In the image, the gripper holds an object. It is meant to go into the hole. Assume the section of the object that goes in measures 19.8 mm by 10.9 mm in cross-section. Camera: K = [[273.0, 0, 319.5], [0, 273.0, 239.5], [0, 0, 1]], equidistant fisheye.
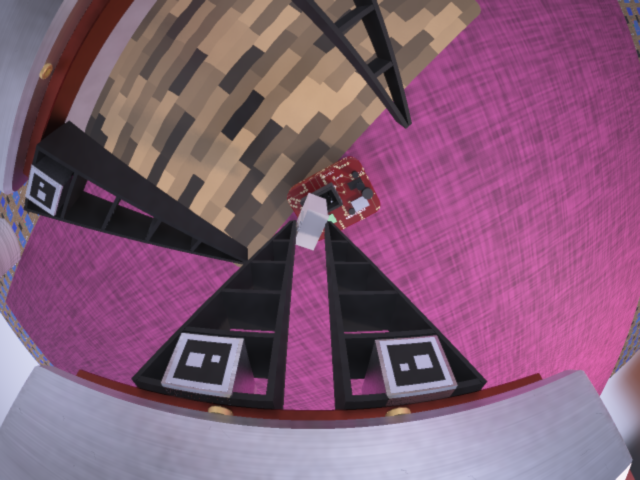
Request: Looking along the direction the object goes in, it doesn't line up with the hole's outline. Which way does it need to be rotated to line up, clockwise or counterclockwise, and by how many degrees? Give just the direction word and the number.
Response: clockwise 38

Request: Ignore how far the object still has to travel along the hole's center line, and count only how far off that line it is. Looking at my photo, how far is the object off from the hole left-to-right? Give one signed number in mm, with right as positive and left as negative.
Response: -6.1 mm

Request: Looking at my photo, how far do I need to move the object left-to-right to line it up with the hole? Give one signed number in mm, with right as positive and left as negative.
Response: +6.1 mm

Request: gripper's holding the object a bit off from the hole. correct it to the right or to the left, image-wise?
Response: to the right

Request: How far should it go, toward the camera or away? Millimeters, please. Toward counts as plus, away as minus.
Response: +1.2 mm

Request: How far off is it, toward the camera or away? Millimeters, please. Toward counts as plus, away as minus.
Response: -1.2 mm

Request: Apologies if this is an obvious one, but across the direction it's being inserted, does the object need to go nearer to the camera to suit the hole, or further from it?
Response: nearer

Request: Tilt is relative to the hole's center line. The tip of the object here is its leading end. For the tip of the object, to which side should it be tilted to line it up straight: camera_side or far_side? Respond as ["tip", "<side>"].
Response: ["tip", "far_side"]

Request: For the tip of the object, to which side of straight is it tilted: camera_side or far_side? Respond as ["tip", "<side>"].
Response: ["tip", "camera_side"]

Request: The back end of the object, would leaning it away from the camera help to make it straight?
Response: No

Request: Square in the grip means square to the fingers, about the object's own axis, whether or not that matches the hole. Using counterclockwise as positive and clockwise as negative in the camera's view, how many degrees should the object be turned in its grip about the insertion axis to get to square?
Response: +21°

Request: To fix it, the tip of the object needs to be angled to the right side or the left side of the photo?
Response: It needs to be angled to the right side.

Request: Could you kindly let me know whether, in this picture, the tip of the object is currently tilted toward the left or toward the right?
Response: The tip is tilted toward the left.
